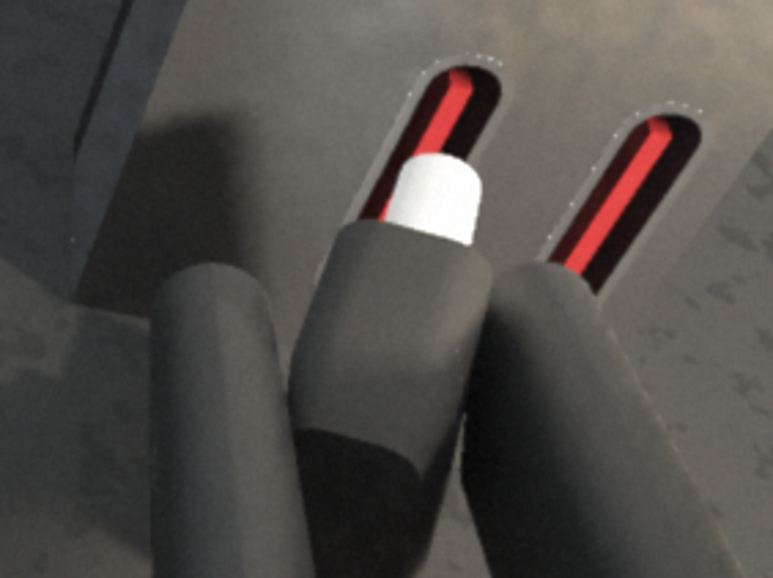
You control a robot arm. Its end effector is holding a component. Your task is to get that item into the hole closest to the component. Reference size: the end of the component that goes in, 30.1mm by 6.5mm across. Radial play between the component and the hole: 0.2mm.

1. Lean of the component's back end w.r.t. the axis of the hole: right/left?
Left
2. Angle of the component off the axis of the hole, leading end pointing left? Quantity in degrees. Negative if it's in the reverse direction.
-20
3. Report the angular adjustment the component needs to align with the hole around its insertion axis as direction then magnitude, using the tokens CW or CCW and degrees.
CW 16
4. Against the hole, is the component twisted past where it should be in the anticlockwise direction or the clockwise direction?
anticlockwise
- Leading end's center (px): [424, 276]
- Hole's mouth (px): [409, 191]
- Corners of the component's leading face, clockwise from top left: [405, 146], [485, 165], [441, 389], [372, 371]
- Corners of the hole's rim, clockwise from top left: [440, 58], [514, 76], [382, 307], [316, 293]
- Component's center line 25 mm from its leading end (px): [350, 506]
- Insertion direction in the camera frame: [-0.01, -0.69, 0.72]
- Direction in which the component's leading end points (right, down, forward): [0.33, -0.70, 0.63]
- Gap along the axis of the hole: 0.011 m
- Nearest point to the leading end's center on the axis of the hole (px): [424, 276]
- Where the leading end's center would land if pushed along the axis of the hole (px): [409, 190]
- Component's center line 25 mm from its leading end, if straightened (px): [465, 509]
